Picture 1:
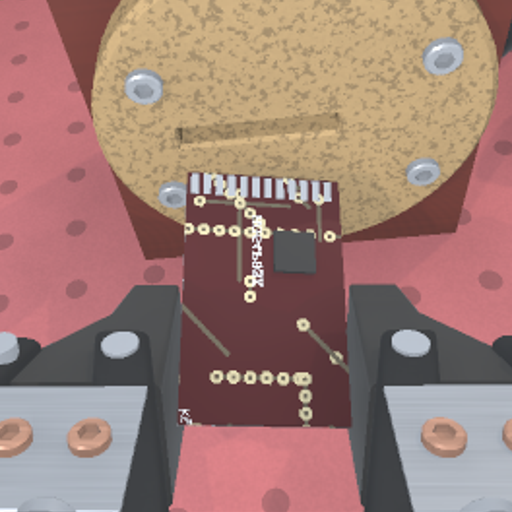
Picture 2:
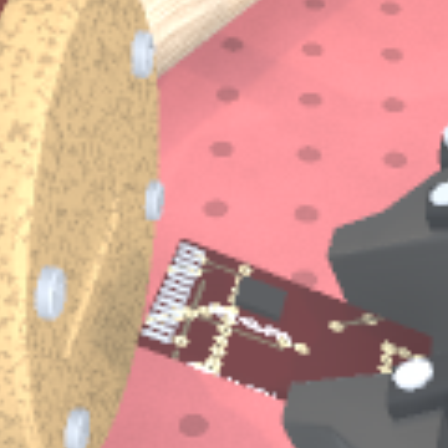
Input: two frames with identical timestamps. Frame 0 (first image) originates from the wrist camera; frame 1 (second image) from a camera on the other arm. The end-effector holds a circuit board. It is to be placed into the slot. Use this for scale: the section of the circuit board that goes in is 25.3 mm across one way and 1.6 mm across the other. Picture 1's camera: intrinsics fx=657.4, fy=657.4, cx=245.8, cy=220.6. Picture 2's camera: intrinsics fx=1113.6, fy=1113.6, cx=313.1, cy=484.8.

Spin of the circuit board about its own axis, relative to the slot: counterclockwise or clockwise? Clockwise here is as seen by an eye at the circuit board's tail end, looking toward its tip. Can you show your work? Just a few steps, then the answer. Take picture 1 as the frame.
Across its tip, its midline runs from (187, 172) to (337, 183)
Matched to the slot, that would run from (188, 181) to (339, 175)
So it's rolled about 14° clockwise
So: clockwise
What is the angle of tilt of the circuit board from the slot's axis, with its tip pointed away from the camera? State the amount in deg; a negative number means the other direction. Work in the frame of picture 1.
-15
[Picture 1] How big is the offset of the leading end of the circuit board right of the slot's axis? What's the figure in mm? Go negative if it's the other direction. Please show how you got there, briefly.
Tip at (263, 178), slot at (258, 131)
Gap along the axis ≈ 9.0 mm
Pushed straight in, it lands at (260, 139)
Its miss has a component of 0.8 px right
Scale that way ≈ 5.76 px/mm
Offset = 0.8 / 5.76 = 0.1 mm
So: 0.1
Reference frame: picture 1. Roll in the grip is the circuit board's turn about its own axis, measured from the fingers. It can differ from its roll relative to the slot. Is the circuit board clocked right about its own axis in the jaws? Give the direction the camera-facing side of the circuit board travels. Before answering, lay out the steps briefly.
Across its tip, its midline runs from (187, 172) to (337, 183)
Square in the fingers, that would run from (187, 178) to (339, 177)
So it's rolled about 10° right
So: yes
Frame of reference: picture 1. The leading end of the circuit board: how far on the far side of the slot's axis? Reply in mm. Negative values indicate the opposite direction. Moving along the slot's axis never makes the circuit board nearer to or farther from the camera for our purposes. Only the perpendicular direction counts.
2.0
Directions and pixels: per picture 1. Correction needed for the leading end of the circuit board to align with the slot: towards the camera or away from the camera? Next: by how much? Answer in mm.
towards, 2.0 mm
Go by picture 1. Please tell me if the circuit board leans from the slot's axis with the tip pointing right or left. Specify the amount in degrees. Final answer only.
right, 3 degrees
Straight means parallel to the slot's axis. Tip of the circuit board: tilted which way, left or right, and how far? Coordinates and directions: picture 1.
3° to the right
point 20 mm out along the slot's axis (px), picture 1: (265, 222)
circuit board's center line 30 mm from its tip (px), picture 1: (265, 358)
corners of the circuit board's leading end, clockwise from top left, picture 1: (187, 170), (338, 180), (335, 185), (187, 175)
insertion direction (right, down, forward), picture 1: [-0.04, -0.79, 0.62]
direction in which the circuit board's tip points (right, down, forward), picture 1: [0.00, -0.92, 0.39]
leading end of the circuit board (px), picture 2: (159, 287)
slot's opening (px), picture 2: (93, 268)
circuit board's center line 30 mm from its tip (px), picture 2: (363, 366)
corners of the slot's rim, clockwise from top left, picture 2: (116, 189), (119, 210), (67, 353), (63, 333)
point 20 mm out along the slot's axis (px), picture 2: (239, 289)
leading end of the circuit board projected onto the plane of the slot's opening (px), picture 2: (94, 278)
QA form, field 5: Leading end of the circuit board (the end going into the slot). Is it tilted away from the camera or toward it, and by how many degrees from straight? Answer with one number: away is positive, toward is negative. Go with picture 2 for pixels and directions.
-8°
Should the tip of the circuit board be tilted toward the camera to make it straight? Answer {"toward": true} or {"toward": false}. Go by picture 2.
{"toward": false}
